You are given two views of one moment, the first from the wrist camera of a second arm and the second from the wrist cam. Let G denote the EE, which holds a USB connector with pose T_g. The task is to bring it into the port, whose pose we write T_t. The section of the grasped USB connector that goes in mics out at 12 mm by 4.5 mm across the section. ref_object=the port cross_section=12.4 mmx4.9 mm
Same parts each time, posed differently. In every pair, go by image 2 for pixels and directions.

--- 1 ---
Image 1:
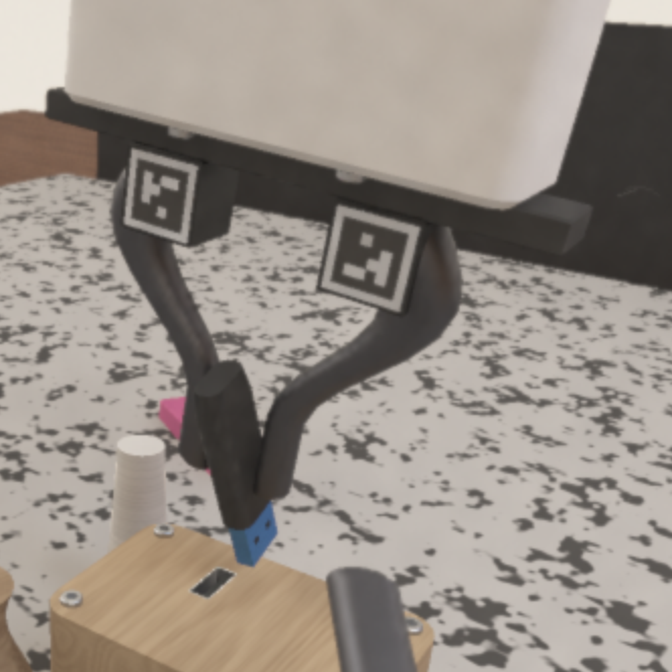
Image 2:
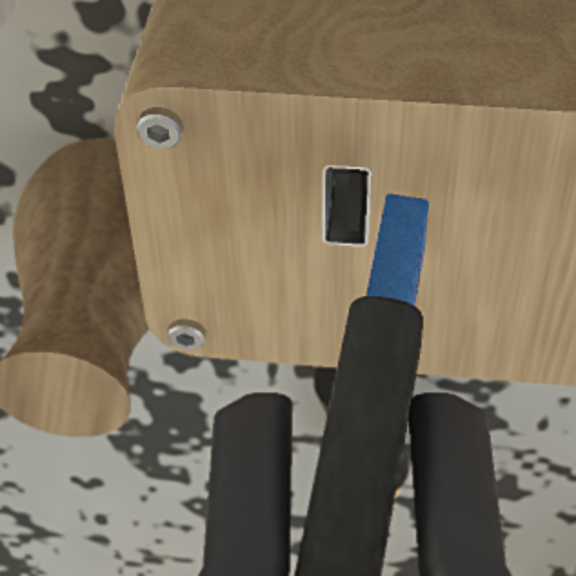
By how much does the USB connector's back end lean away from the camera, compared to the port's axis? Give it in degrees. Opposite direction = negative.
18
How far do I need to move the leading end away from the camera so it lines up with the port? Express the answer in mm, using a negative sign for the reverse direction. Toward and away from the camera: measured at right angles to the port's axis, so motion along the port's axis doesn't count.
7.0
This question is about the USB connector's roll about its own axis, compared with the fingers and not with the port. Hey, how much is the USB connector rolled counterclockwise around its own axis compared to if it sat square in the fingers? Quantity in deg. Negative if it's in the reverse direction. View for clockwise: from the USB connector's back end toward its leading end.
3
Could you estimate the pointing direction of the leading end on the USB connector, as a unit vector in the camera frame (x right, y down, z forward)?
[0.20, -0.88, 0.43]

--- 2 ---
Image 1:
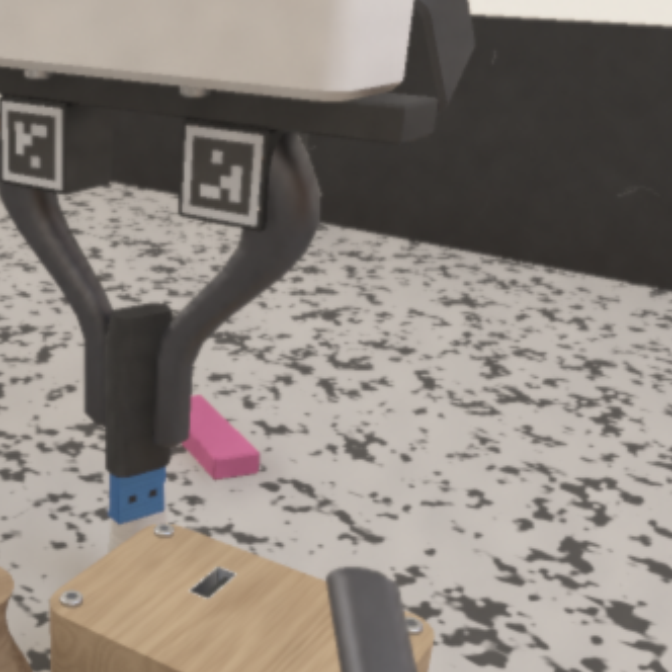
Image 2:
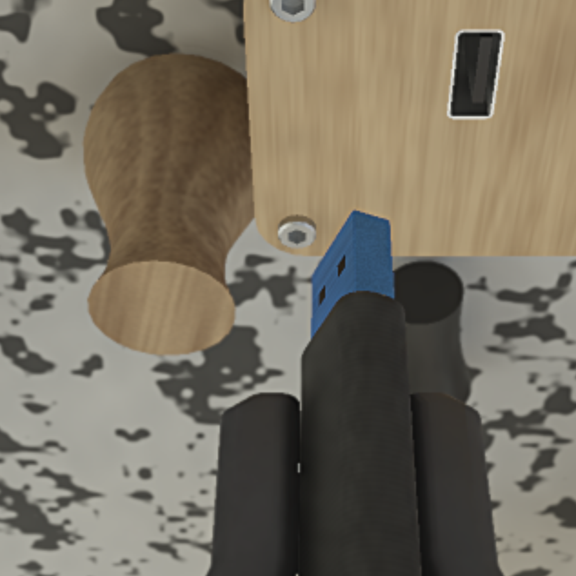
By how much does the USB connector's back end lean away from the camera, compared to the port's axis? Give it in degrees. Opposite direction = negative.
0
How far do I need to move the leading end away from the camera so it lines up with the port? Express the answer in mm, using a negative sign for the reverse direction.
-8.5
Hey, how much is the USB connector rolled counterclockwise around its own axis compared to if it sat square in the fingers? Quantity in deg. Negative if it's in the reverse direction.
-23
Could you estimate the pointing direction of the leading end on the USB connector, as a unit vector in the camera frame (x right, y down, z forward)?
[0.00, -0.73, 0.68]
